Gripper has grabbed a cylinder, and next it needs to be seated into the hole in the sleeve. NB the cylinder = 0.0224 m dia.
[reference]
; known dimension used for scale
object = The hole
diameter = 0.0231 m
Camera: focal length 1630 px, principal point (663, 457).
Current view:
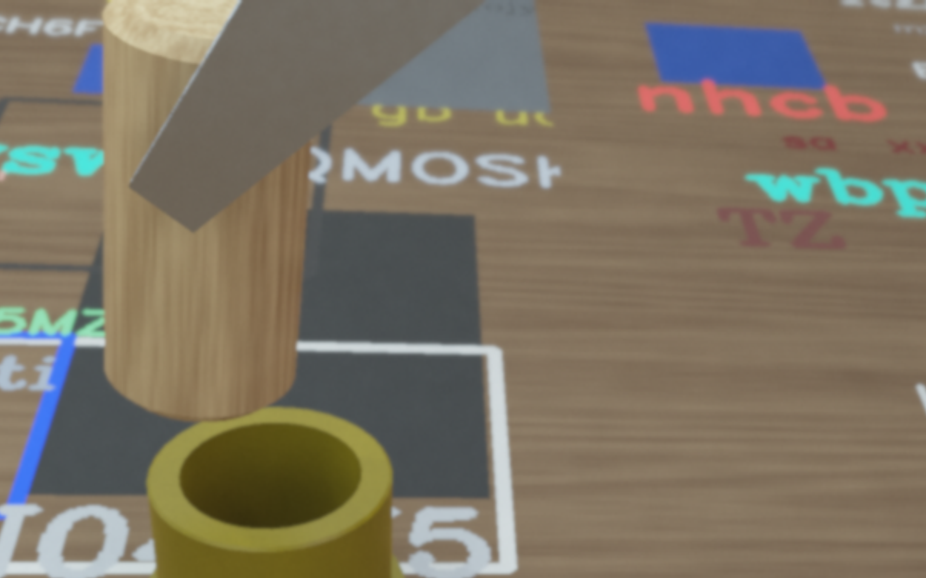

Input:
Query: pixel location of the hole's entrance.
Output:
(271, 473)
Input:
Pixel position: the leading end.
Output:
(200, 380)
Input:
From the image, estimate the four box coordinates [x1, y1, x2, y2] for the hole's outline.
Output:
[179, 422, 361, 529]
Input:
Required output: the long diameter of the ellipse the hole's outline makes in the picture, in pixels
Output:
182
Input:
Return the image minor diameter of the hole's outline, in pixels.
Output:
106
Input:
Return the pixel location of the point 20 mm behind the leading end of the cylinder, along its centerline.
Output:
(205, 234)
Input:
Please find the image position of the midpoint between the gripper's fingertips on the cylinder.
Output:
(191, 148)
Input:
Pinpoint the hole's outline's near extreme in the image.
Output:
(276, 528)
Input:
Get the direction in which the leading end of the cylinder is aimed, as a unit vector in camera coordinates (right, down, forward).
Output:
[-0.18, 0.81, 0.55]
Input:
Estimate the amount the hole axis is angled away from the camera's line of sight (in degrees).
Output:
53
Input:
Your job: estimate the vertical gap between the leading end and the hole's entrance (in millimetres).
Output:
15.5
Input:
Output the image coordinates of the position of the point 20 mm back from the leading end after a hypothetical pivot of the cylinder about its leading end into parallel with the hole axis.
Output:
(189, 235)
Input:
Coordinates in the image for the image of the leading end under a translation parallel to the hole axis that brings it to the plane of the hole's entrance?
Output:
(208, 481)
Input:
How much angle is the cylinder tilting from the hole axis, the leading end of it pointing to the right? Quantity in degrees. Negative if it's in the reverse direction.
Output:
-5
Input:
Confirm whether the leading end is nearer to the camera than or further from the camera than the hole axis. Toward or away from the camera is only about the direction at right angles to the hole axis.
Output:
Nearer
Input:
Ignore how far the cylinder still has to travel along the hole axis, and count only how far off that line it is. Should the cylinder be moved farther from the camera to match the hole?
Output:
Yes
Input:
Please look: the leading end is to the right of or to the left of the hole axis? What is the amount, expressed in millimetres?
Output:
7.8 mm left
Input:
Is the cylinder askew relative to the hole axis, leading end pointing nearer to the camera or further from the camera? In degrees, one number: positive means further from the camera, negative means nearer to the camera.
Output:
-1
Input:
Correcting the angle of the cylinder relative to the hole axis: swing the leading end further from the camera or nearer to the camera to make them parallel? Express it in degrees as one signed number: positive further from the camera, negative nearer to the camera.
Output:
1
